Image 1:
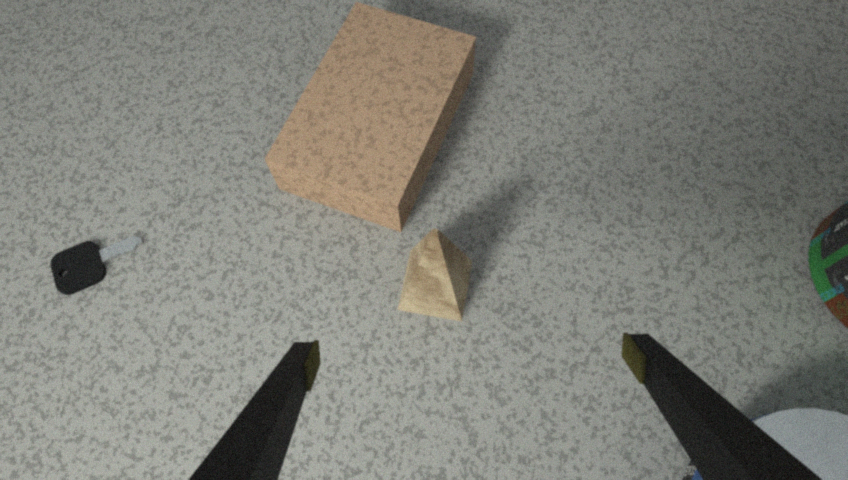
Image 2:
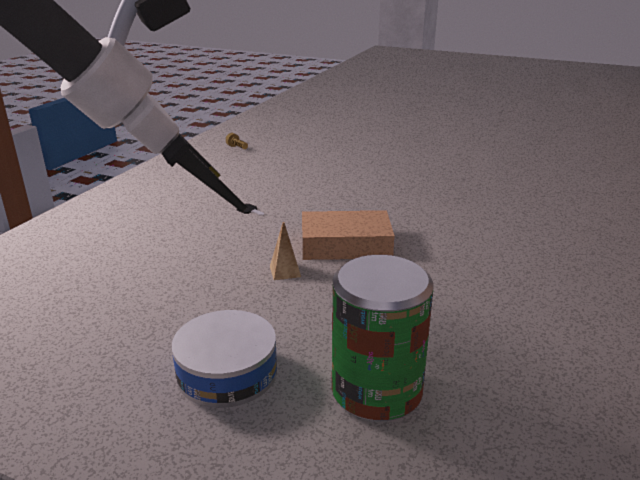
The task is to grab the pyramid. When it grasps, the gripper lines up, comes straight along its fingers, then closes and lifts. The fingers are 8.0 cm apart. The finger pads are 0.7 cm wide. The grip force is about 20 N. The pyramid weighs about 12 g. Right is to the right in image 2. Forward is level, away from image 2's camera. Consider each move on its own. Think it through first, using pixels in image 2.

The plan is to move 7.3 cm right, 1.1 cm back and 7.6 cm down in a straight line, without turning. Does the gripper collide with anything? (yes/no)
Path of the gripper's tip: (230, 191) to (306, 265)
Height above the table: 10.9 cm to 3.3 cm
After 8.8 cm, a finger hits the pyramid at (281, 234).
Answer: yes

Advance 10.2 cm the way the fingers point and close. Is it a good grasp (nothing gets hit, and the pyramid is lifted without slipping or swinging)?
Open fingertips: (281, 233) and (310, 266)
Their height above the table: 3.0 cm
Way in: clear.
The fingers overlap it by 2.4 cm from their tips.
Width at the pads: 1.6 cm
Once gripped, the pads press on it about 25° from head-on.
Weight: about 12 g
Center of mass: (284, 259)
The pads can hold that.
Answer: Yes.

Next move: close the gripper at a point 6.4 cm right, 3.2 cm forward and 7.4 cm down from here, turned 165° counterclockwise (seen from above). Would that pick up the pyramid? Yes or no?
Open fingertips: (293, 226) and (304, 261)
Their height above the table: 3.5 cm
Way in: clear.
Between the pads: nothing. They close 0.7 cm short of it.
Answer: No

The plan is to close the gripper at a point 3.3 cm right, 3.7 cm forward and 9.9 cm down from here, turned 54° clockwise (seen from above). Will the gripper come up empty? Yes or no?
Open fingertips: (250, 278) and (290, 246)
Their height above the table: 1.0 cm
Way in: clear.
The fingers overlap it by 0.4 cm from their tips.
They meet a corner or a slope.
That's too steep for friction to hold.
Answer: Yes

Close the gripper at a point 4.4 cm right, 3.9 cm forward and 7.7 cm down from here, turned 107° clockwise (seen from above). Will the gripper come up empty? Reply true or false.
Open fingertips: (243, 245) and (317, 240)
Their height above the table: 3.1 cm
Way in: clear.
The fingers overlap it by 0.2 cm from their tips.
They meet a corner or a slope.
That's too steep for friction to hold.
Answer: true

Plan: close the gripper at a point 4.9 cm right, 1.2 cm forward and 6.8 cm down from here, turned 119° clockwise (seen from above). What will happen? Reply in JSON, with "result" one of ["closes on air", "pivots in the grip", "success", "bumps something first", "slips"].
Open fingertips: (246, 246) and (322, 249)
Their height above the table: 4.0 cm
Way in: clear.
The fingers overlap it by 2.8 cm from their tips.
Width at the pads: 0.2 cm
Once gripped, the pads press on it about 25° from head-on.
Weight: about 12 g
Center of mass: (284, 259)
The pads can hold that.
Answer: {"result": "success"}
